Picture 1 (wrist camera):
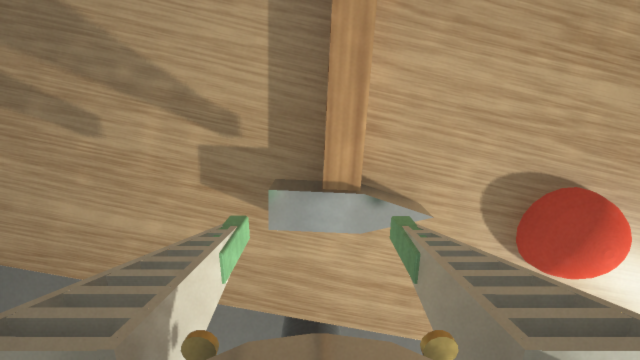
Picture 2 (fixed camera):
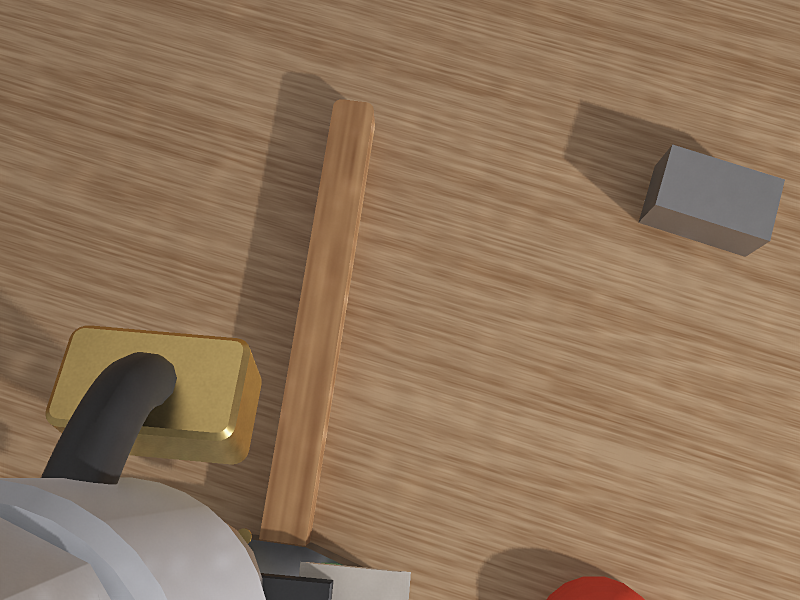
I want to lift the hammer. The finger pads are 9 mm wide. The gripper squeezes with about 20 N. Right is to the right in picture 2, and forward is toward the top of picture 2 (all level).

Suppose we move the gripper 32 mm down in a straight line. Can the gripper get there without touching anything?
No.
